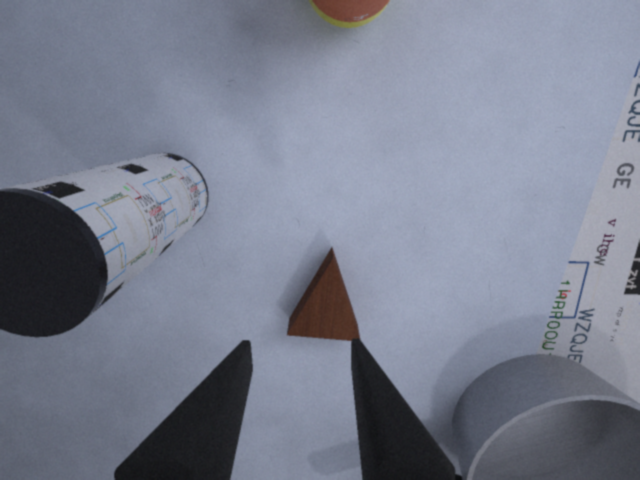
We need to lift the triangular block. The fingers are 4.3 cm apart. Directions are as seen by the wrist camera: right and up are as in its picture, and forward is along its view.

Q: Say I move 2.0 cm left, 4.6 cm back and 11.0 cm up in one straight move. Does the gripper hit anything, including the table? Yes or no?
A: No
